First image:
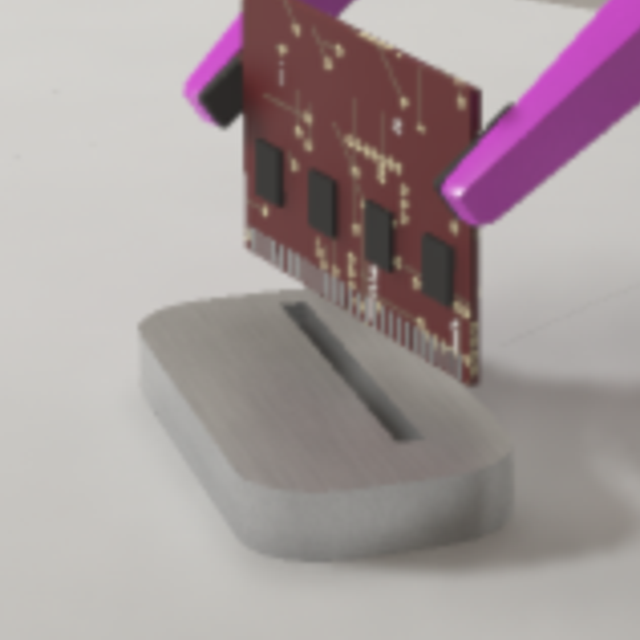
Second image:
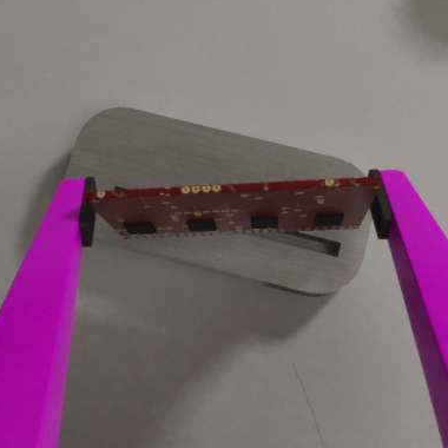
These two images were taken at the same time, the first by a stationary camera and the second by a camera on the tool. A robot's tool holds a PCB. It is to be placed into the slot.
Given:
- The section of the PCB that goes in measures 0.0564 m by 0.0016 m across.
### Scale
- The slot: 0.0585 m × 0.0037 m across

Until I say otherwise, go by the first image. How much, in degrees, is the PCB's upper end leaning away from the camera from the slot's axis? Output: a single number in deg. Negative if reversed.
-5
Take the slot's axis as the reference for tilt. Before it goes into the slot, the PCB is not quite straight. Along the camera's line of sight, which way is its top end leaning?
Toward the camera
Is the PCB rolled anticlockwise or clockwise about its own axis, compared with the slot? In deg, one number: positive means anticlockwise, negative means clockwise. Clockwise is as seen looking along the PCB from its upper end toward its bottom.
16
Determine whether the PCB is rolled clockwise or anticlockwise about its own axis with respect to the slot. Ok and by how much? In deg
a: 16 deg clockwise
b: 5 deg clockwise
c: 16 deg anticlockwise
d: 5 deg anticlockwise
c
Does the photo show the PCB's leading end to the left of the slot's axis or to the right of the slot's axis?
Right
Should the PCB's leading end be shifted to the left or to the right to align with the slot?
Left
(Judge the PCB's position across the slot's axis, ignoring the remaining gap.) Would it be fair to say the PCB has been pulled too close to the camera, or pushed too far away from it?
pushed
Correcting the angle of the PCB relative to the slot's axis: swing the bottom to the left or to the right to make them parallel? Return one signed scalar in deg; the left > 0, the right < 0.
-1
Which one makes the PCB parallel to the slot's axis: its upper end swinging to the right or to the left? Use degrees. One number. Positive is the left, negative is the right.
1
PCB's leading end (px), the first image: (356, 314)
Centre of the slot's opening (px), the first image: (348, 367)
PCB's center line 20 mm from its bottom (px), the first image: (355, 173)
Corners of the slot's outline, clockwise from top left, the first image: (279, 304), (305, 301), (425, 439), (396, 443)
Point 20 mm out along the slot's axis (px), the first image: (343, 222)
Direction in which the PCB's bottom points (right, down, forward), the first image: [-0.02, 0.95, 0.31]
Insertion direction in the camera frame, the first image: [0.01, 0.97, 0.23]
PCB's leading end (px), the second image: (239, 230)
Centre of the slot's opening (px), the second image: (224, 220)
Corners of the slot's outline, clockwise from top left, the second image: (115, 185), (341, 242), (337, 257), (110, 199)
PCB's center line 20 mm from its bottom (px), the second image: (234, 212)
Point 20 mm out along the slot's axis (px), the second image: (225, 203)
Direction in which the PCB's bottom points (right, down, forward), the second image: [0.11, 0.23, 0.97]
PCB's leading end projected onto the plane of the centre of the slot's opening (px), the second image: (238, 235)
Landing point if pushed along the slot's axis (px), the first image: (358, 355)
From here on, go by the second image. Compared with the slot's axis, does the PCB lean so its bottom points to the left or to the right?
Right
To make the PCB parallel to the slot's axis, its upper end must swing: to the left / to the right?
Right
